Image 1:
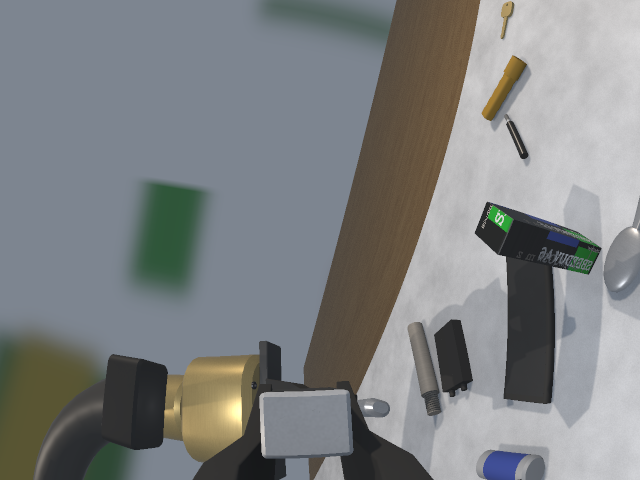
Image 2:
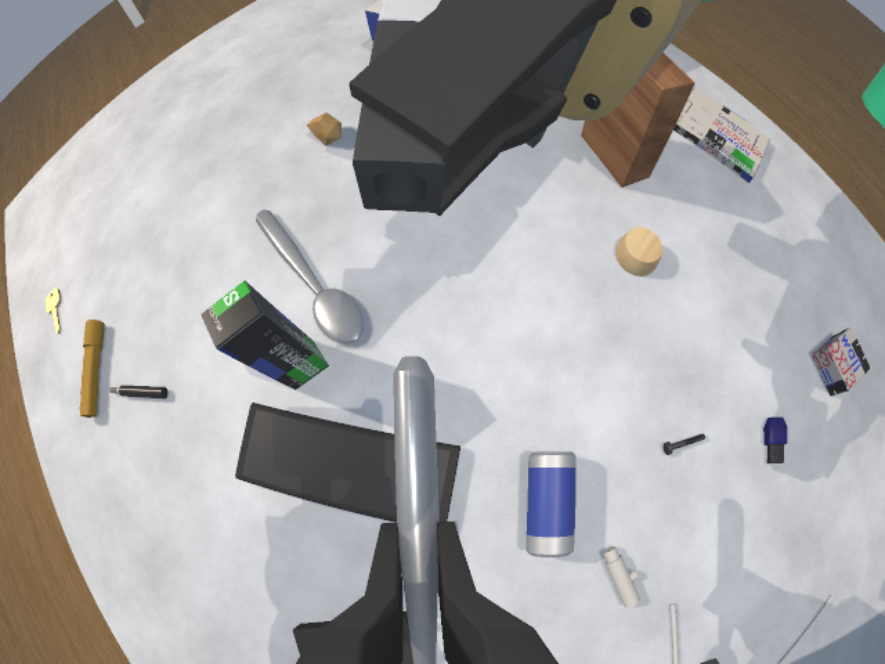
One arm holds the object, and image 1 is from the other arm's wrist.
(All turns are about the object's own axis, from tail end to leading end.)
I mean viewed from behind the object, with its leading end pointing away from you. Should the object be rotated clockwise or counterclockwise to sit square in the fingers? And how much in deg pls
22° clockwise

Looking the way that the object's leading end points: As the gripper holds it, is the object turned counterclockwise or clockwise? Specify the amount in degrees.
22° counterclockwise

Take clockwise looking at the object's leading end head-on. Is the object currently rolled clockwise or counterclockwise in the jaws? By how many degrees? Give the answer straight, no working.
22° clockwise
